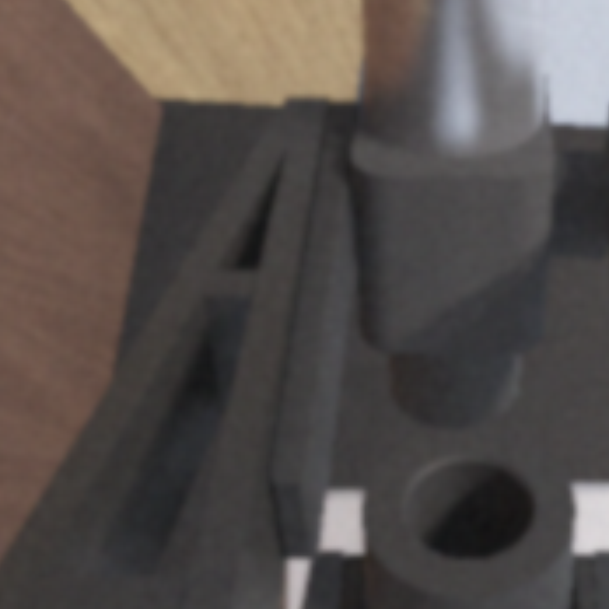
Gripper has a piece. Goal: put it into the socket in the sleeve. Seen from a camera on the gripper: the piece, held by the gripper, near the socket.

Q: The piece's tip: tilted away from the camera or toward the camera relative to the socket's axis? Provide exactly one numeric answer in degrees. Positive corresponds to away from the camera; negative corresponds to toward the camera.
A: -4

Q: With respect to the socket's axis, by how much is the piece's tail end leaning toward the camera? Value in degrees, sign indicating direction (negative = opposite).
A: -4

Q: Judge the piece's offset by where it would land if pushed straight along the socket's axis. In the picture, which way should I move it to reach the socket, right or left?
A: right

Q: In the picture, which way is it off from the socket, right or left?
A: left

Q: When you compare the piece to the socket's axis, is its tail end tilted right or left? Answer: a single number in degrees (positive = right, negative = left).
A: 0

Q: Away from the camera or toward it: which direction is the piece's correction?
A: Toward the camera.

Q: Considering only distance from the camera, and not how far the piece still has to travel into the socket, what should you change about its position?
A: Move it closer to the camera

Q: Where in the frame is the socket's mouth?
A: (469, 505)

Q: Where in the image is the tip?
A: (454, 387)

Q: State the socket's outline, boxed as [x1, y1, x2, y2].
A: [406, 458, 531, 556]

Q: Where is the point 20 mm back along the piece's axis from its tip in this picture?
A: (454, 202)

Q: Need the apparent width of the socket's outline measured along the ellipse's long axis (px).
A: 125

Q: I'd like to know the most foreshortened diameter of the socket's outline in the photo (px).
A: 99

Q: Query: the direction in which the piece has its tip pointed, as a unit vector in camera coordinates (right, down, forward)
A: [-0.03, 0.85, 0.53]

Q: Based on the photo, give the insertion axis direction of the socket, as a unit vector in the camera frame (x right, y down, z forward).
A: [-0.02, 0.81, 0.58]

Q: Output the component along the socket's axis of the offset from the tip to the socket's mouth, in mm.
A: 13.7

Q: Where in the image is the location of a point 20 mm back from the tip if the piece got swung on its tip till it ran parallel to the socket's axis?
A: (452, 211)

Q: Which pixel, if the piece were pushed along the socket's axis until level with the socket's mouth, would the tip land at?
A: (455, 488)
